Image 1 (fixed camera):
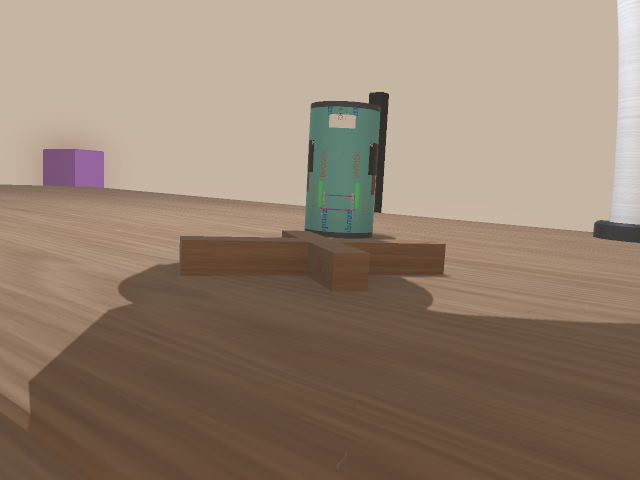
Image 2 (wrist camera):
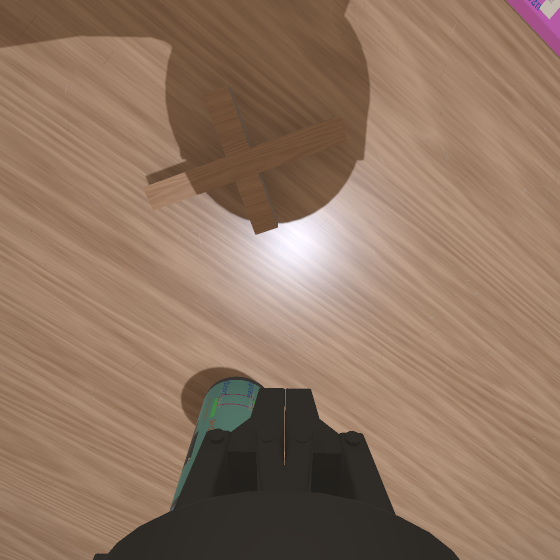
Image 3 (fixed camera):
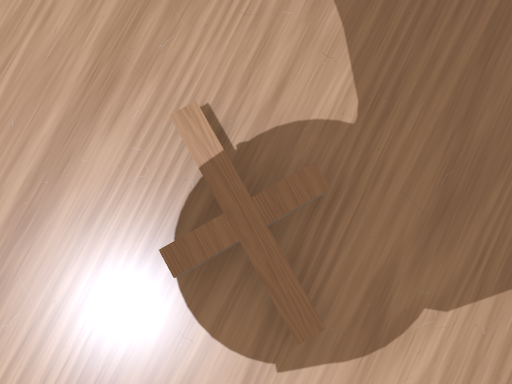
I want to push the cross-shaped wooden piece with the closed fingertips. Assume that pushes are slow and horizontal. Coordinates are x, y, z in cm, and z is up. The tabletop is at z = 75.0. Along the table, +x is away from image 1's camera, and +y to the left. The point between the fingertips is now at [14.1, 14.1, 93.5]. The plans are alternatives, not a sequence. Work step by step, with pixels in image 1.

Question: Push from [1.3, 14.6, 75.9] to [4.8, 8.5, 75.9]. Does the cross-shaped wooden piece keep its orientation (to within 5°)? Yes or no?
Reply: Center of mass: [318, 256]
Path: [243, 268] to [368, 263]
Looking along the push, its line passes 2.9 cm right of the center of mass.
Pushing on the right turns it counterclockwise.
Answer: No

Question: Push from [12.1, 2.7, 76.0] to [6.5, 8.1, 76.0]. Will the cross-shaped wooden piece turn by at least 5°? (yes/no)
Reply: Center of mass: [318, 256]
Path: [447, 249] to [374, 257]
Looking along the push, its line passes 2.3 cm left of the center of mass.
Pushing on the left turns it clockwise.
Answer: yes
